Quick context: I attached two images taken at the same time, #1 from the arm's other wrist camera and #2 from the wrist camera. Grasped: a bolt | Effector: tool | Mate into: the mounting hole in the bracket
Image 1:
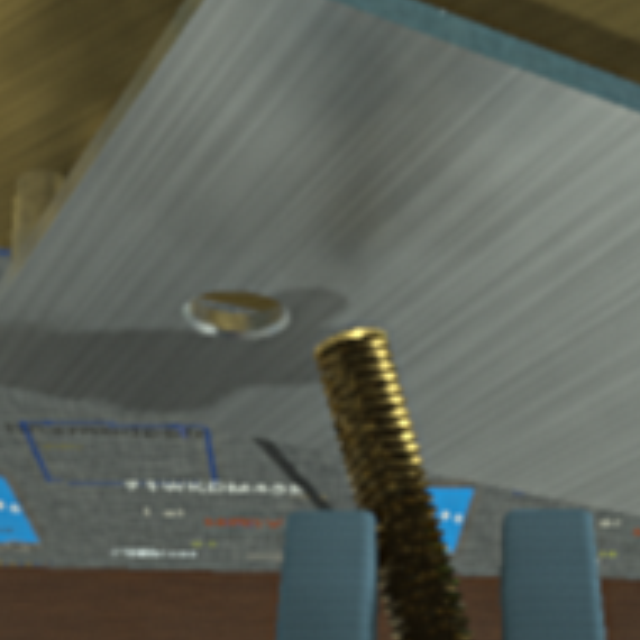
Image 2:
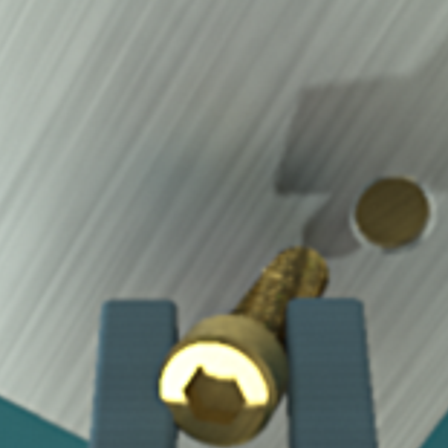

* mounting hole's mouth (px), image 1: x=236, y=315
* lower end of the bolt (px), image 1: x=349, y=343
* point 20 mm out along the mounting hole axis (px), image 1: x=226, y=554
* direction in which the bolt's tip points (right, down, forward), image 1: [-0.27, -0.93, 0.25]
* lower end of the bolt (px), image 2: x=300, y=274
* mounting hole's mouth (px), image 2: x=393, y=215
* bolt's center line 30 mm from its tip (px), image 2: x=215, y=392
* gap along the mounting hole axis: 4.6 mm
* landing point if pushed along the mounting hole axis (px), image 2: x=298, y=256
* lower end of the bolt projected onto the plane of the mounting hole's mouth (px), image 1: x=350, y=289
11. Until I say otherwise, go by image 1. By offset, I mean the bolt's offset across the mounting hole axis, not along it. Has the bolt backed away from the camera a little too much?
No
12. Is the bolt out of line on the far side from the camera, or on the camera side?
On the camera side, 5.3 mm.
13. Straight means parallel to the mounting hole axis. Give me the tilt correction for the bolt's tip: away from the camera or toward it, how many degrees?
Away from the camera, 3°
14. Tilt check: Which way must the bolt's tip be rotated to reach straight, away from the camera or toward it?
The tip must be rotated 3° away from the camera.
